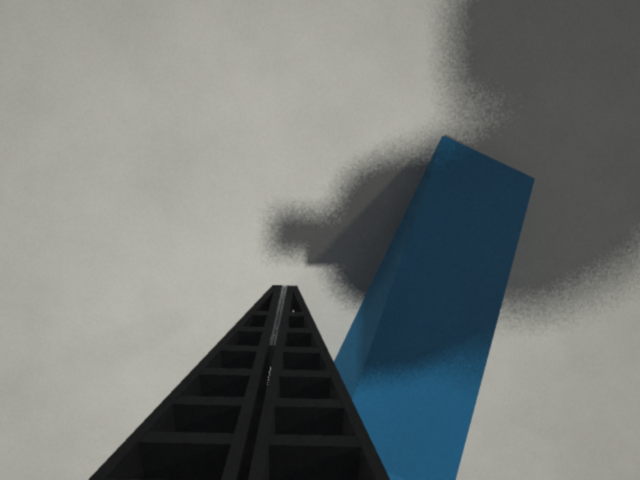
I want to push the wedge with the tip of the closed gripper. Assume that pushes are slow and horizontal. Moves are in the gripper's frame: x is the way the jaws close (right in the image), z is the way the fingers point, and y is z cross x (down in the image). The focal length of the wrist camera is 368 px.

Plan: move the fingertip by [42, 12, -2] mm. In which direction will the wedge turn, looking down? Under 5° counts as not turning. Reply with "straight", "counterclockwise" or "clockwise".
straight

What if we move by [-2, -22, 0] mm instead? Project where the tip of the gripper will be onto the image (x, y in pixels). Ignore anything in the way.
[278, 233]

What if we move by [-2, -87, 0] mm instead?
[276, 1]

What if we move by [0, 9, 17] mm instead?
[288, 294]
